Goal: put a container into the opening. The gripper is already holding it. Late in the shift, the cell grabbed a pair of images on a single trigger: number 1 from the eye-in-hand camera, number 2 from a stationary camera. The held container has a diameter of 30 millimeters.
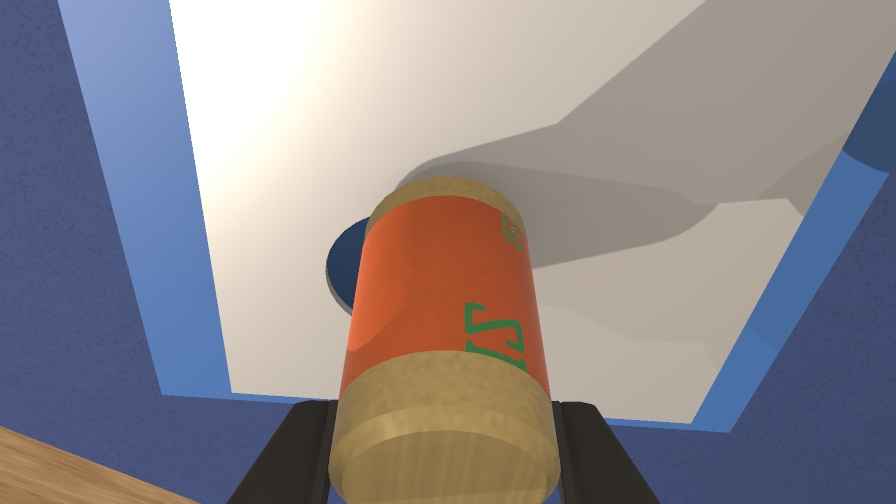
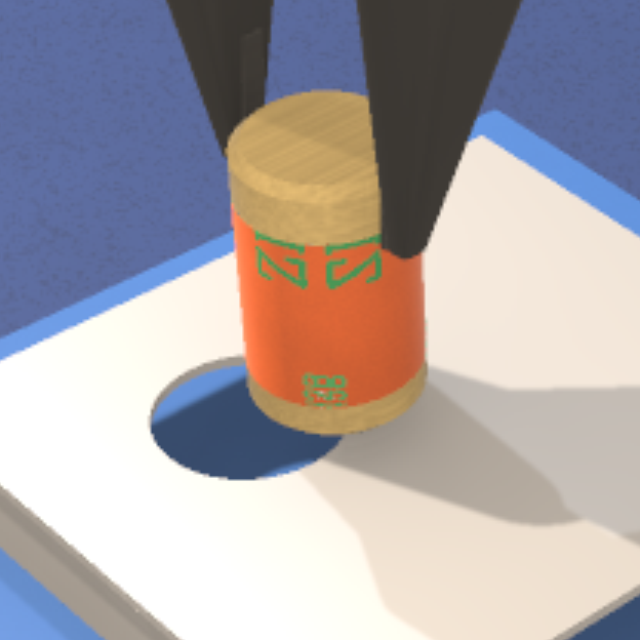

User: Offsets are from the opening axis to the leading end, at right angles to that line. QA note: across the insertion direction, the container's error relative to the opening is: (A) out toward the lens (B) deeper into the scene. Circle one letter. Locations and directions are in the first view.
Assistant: A
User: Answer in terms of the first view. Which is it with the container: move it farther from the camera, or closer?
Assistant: Move it farther from the camera, 13.3 mm.
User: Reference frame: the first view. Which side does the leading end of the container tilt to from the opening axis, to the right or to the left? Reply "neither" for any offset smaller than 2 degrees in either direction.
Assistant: neither
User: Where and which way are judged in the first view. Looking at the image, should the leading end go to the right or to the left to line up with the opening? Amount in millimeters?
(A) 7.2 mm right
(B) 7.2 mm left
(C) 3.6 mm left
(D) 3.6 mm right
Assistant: B
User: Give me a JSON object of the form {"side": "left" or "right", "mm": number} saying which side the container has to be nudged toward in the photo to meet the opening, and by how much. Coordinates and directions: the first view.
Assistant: {"side": "left", "mm": 7.2}
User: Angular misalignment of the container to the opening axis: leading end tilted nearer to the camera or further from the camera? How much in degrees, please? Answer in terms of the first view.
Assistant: Nearer, 2 degrees
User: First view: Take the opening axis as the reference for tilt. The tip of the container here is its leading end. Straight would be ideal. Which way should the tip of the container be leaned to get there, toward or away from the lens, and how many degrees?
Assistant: Away from the lens, 2°
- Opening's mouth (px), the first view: [407, 277]
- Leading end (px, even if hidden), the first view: [445, 237]
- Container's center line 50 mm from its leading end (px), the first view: [444, 480]
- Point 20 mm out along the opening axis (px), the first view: [401, 349]
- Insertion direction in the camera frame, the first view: [0.00, -0.62, 0.78]
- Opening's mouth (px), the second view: [250, 415]
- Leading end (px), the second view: [338, 385]
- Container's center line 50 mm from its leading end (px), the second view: [322, 143]
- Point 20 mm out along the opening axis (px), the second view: [244, 321]
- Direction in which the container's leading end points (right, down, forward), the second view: [-0.05, 0.78, 0.62]
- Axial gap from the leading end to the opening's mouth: 3.4 mm
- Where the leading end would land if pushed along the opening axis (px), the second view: [339, 400]
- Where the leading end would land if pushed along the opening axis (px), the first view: [445, 226]
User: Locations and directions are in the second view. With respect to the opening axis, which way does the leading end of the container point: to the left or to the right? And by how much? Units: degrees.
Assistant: Right, 1 degree
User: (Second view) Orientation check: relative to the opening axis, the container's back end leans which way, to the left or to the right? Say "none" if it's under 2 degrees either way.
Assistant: none
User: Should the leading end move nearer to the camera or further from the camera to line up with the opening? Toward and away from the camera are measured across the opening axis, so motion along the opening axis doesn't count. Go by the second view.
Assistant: Nearer
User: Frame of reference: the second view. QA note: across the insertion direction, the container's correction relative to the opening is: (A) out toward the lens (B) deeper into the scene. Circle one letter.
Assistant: A
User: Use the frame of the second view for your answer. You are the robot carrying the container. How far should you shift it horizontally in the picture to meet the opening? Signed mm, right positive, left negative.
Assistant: -14.9 mm
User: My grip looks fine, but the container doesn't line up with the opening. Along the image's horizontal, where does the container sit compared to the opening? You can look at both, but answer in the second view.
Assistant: To the right of it.
